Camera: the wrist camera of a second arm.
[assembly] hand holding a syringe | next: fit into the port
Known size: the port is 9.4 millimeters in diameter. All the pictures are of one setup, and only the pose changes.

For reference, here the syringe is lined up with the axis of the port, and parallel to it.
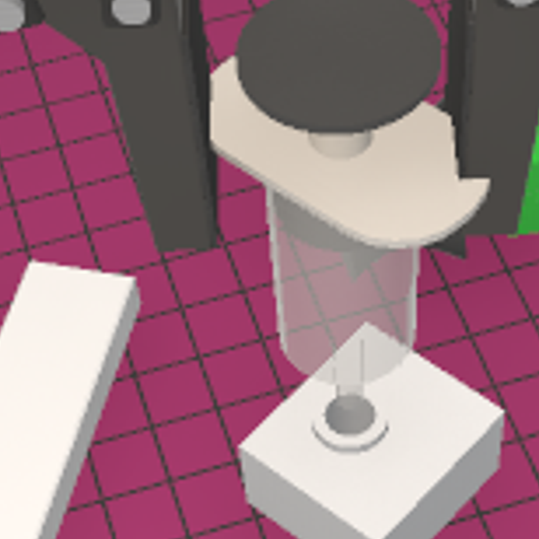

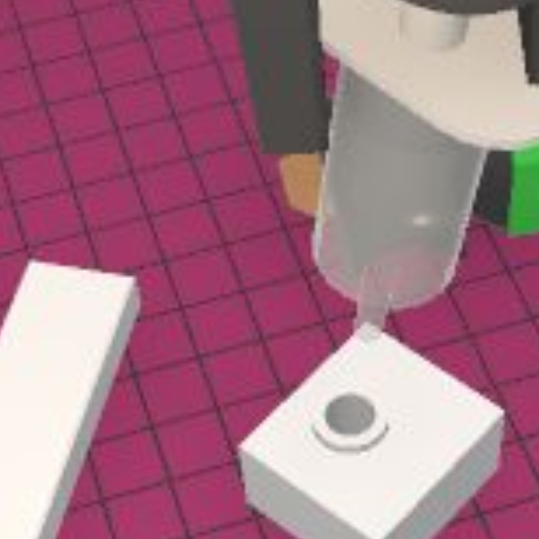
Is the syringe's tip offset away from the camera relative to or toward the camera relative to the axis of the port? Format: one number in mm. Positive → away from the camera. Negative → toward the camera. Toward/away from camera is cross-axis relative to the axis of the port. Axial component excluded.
1.6
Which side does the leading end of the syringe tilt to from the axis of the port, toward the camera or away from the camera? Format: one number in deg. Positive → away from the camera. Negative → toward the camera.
-1
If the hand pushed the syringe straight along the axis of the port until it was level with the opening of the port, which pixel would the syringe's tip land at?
(368, 407)

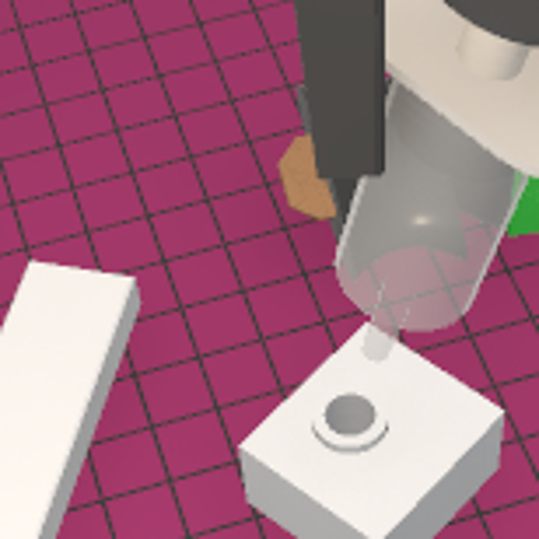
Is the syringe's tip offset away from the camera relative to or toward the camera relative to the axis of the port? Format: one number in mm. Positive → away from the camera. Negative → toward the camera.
-1.4
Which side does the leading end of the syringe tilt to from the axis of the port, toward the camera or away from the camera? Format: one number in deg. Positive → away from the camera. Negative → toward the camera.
-1
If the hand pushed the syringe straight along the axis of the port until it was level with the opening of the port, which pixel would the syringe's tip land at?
(375, 420)

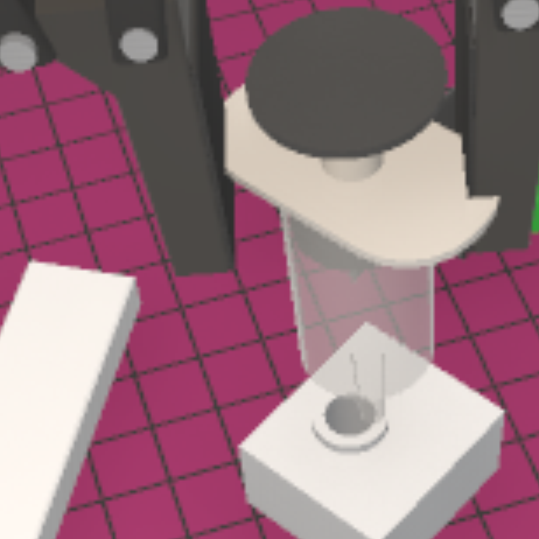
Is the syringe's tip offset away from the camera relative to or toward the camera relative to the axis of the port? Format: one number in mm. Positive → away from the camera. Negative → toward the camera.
0.0
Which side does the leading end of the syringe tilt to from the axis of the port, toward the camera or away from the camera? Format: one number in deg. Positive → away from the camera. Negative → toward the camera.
0
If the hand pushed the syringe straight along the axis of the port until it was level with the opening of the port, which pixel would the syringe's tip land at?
(372, 414)

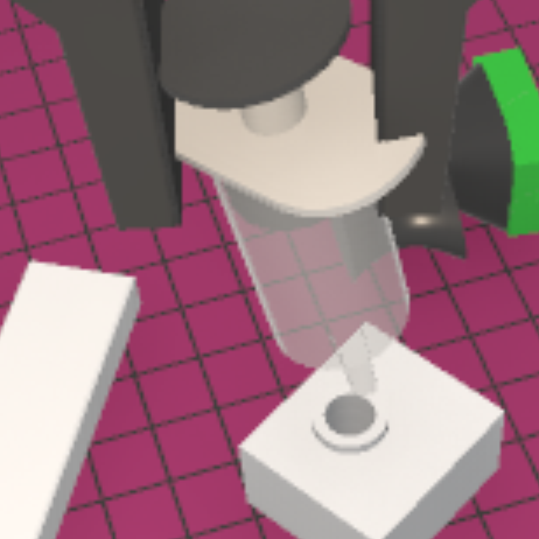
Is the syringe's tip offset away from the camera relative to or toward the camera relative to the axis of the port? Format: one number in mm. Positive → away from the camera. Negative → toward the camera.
-2.1
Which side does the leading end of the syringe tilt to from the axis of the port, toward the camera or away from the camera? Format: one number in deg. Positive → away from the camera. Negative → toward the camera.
-1
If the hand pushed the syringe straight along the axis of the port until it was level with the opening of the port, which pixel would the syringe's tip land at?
(365, 423)

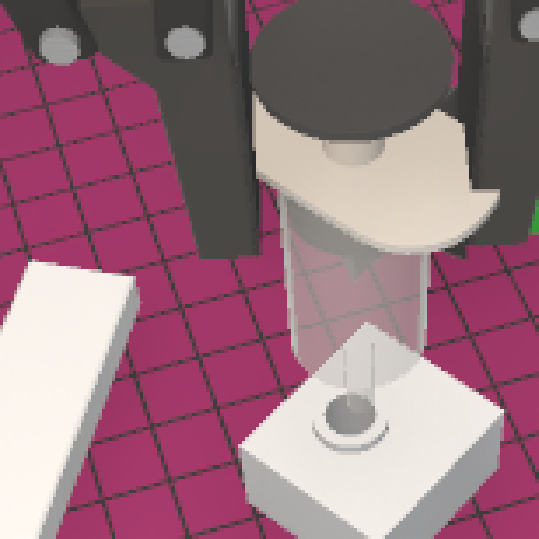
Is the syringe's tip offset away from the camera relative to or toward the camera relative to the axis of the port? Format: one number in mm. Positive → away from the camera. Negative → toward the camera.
0.2
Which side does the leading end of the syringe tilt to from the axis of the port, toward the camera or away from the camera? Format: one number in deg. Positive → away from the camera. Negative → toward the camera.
0
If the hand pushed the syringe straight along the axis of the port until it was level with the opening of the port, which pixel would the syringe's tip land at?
(359, 413)

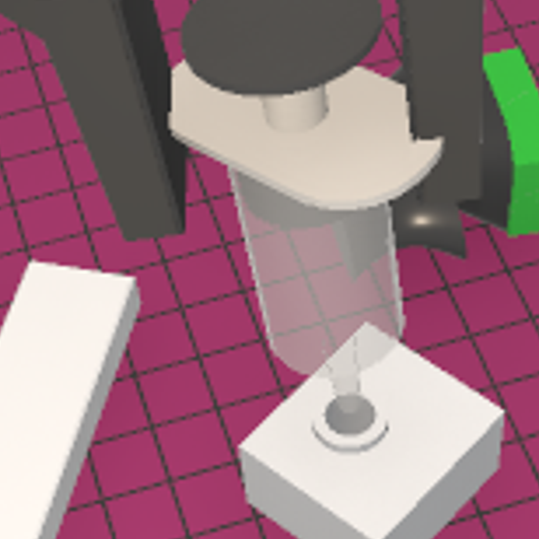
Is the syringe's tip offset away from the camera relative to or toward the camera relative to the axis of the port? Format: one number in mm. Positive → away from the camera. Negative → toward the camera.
-1.6
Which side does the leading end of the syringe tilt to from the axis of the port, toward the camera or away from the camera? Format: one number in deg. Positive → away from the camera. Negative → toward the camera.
-5
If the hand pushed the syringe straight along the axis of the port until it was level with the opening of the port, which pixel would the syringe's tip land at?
(350, 422)

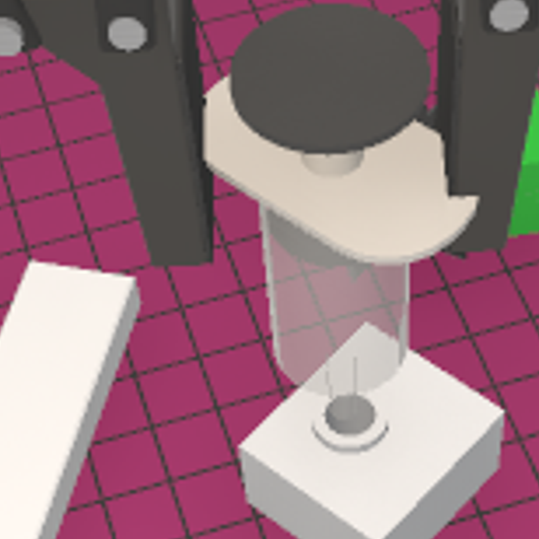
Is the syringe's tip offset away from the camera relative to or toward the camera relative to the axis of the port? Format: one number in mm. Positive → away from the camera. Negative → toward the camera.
1.0
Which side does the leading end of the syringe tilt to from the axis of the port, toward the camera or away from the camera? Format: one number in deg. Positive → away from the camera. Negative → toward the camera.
0
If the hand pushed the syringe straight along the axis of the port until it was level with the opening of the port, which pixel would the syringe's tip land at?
(343, 410)
